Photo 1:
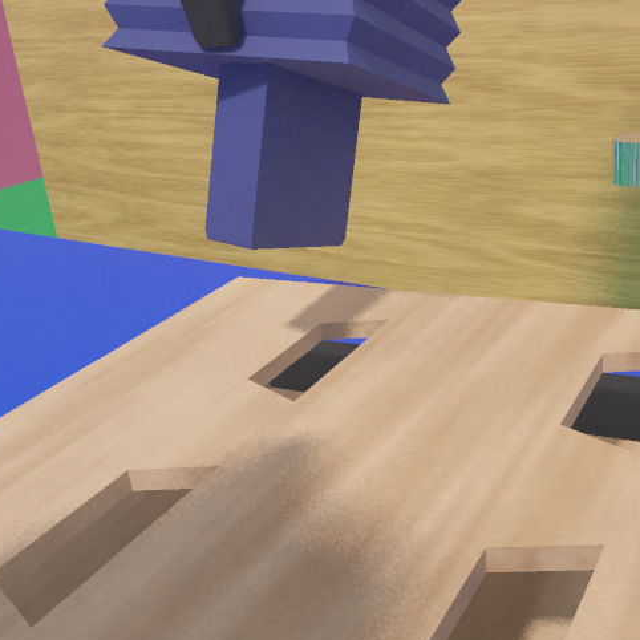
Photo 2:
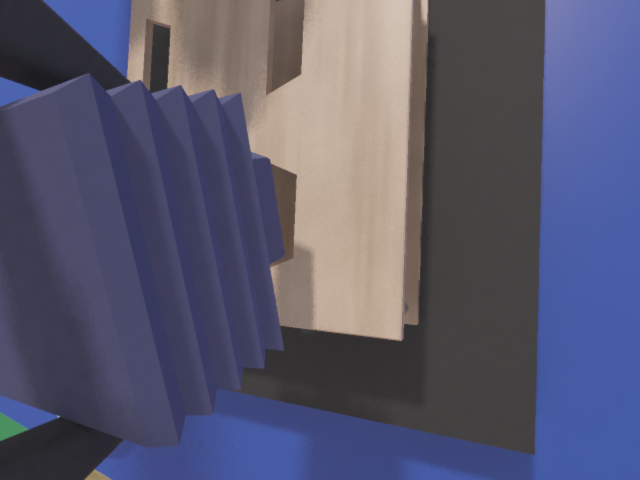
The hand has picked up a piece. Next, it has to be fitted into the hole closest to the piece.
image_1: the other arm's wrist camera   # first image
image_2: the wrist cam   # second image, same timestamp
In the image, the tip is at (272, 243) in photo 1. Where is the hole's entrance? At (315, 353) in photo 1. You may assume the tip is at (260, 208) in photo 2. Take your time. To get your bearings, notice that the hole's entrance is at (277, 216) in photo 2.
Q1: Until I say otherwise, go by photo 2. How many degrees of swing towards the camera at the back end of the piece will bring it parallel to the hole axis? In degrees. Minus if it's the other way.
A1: +2
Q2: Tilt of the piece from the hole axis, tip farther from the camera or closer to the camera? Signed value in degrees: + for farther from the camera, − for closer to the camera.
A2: -2
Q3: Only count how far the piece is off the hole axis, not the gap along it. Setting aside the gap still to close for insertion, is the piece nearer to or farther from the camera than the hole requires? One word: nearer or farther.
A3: nearer
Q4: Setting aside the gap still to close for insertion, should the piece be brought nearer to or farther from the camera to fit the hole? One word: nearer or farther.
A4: farther
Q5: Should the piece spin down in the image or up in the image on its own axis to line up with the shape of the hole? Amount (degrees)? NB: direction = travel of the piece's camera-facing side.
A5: 3° down
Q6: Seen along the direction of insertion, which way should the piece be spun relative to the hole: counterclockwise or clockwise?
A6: It should be spun clockwise.
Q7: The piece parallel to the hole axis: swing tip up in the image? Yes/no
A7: no
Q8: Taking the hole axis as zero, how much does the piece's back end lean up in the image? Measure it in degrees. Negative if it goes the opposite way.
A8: -18
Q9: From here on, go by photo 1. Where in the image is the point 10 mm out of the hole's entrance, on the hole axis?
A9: (309, 302)
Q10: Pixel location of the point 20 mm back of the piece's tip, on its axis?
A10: (284, 128)
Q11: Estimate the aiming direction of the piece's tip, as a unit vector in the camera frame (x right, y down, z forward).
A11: [-0.12, 0.97, 0.19]
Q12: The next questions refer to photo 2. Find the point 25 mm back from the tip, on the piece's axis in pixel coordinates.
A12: (190, 229)
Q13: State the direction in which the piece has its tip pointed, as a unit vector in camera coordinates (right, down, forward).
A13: [0.46, -0.25, 0.85]
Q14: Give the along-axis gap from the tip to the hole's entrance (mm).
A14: 21
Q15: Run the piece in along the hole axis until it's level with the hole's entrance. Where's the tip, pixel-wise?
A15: (294, 216)
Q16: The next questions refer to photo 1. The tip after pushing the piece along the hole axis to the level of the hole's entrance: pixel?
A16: (287, 349)
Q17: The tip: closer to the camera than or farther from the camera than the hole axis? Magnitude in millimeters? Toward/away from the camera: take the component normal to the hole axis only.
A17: 4 mm farther
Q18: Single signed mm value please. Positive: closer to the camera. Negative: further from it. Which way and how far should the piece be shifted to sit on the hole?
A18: 4
